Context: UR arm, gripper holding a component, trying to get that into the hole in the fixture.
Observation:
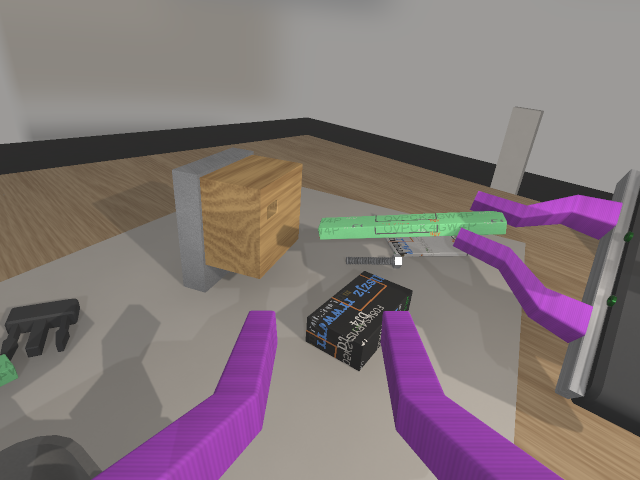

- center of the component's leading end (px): [320, 228]
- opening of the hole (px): [272, 209]
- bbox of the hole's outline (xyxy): [267, 199, 277, 220]
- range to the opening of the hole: 22.3 cm
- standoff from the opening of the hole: 32 mm
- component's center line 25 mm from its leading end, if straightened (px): [364, 238]
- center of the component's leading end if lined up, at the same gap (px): [324, 221]
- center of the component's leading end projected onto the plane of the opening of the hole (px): [267, 216]
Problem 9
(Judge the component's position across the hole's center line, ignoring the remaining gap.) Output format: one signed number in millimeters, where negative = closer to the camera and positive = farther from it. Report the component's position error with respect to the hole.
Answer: -4
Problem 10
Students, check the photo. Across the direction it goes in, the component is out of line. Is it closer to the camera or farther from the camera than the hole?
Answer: Closer
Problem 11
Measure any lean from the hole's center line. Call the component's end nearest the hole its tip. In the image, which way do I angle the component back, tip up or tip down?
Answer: Tip up
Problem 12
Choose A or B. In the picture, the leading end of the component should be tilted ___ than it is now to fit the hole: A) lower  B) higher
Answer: B
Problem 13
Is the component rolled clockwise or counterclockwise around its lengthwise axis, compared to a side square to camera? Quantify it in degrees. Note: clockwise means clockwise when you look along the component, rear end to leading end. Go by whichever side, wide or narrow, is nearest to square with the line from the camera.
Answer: 30° counterclockwise
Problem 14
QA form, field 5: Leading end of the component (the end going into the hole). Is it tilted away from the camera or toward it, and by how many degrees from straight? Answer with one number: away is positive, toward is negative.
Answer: -3°
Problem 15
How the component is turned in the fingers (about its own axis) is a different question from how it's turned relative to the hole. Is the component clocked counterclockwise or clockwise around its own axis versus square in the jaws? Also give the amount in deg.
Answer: 29° clockwise
